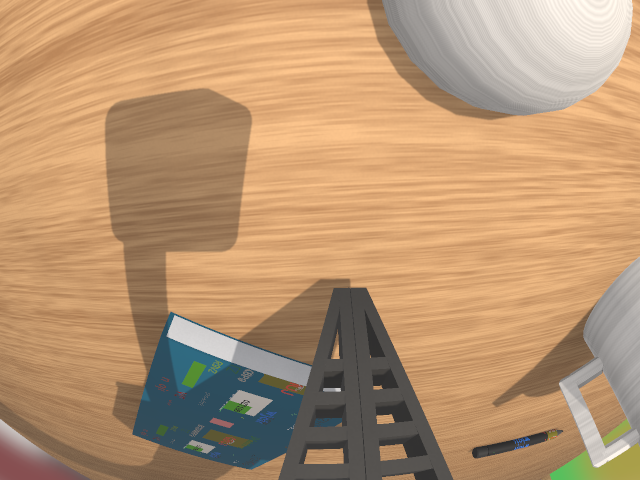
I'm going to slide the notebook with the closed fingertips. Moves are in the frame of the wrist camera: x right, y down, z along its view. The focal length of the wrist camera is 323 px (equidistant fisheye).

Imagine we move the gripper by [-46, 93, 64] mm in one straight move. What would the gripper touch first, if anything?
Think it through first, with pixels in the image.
Path of the gripper's tip: [348, 297] to [258, 429]
Height above the table: 9 mm to 9 mm
After 43 mm, a finger hits the notebook at [288, 383].
Answer: The notebook
